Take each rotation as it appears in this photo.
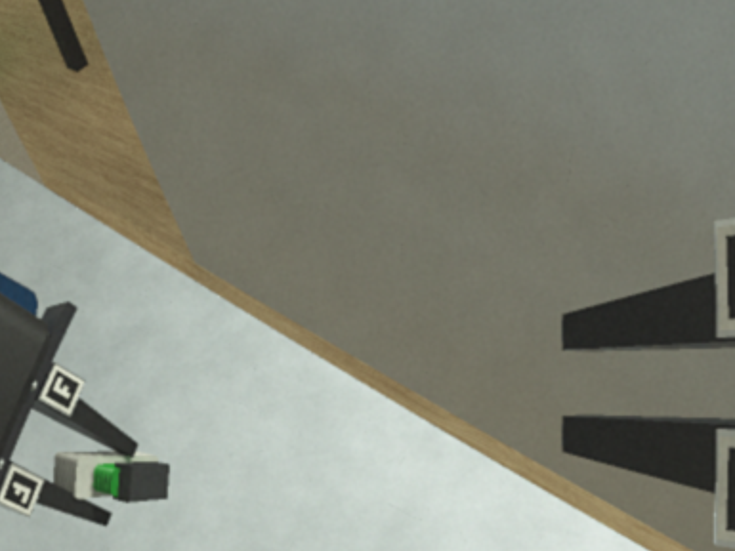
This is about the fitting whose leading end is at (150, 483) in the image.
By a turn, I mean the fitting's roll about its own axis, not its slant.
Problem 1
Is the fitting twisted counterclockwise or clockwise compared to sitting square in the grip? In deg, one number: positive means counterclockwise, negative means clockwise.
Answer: 23

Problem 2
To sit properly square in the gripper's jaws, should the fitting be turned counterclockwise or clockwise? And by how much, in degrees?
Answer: Clockwise, 23°
